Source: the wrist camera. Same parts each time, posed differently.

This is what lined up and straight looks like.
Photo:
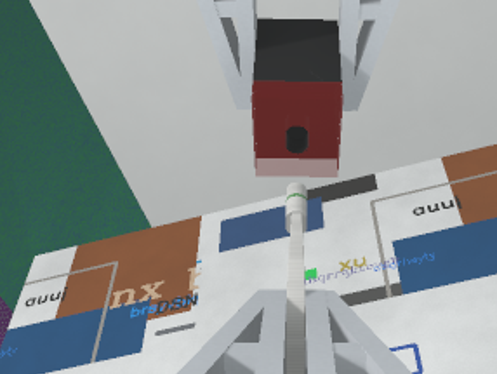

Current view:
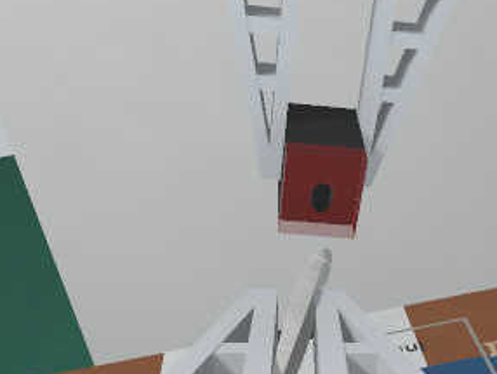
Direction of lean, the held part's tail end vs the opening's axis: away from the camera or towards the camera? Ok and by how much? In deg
Towards, 19°
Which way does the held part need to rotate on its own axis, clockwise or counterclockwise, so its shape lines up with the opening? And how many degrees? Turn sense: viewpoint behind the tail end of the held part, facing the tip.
Clockwise, 1°
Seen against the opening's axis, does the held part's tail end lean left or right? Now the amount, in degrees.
Left, 7°
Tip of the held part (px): (322,261)
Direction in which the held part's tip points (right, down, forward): [0.11, -0.27, 0.96]

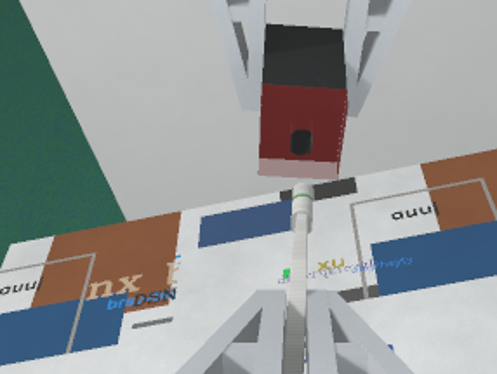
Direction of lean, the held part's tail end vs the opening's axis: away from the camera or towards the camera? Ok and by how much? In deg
0°
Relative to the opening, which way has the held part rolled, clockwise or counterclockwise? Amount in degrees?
Counterclockwise, 3°
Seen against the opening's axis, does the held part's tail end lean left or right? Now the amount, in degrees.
Left, 2°
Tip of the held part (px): (303,194)
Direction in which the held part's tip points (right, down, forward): [0.02, -0.75, 0.66]

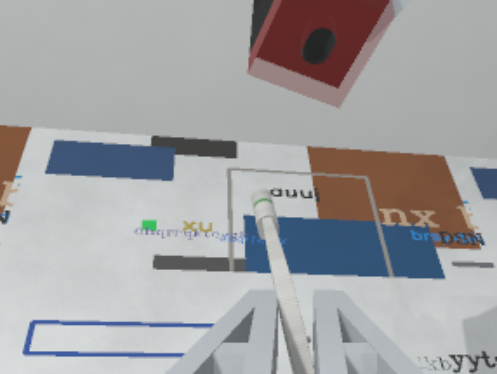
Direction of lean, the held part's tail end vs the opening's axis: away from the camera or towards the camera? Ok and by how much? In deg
Towards, 4°
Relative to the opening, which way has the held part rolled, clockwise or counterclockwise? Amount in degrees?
Counterclockwise, 28°
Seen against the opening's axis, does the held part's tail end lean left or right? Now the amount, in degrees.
Right, 11°
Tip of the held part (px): (261,200)
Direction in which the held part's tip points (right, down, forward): [-0.21, -0.71, 0.67]

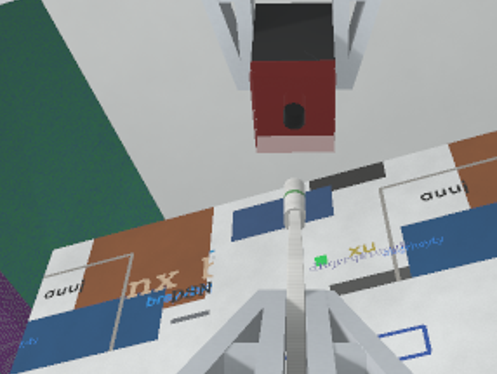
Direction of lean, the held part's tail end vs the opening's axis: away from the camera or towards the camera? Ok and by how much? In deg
Away, 3°
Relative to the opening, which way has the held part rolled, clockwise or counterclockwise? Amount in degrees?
Clockwise, 2°
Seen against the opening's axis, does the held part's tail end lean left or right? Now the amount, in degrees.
Right, 1°
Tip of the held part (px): (294,189)
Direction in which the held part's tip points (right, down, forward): [-0.03, -0.78, 0.62]

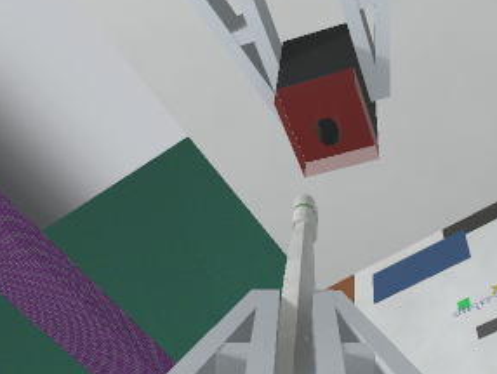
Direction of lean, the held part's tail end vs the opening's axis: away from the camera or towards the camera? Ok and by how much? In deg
Towards, 1°
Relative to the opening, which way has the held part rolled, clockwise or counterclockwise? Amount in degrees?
Clockwise, 2°
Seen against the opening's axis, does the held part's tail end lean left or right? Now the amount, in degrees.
0°
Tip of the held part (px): (306,206)
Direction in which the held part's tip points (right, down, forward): [0.04, -0.67, 0.74]

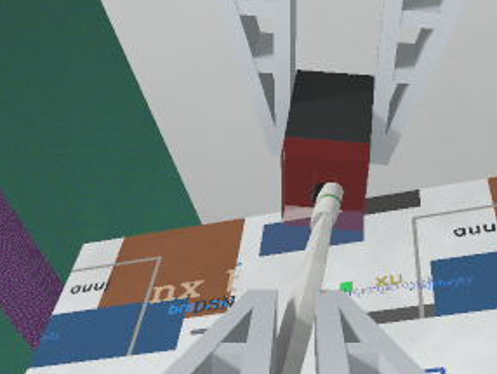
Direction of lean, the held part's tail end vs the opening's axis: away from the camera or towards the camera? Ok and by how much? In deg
Away, 1°
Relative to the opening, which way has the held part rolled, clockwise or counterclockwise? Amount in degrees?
Clockwise, 22°
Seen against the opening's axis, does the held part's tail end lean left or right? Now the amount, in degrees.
Left, 6°
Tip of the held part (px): (330,193)
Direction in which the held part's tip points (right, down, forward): [0.19, -0.76, 0.62]
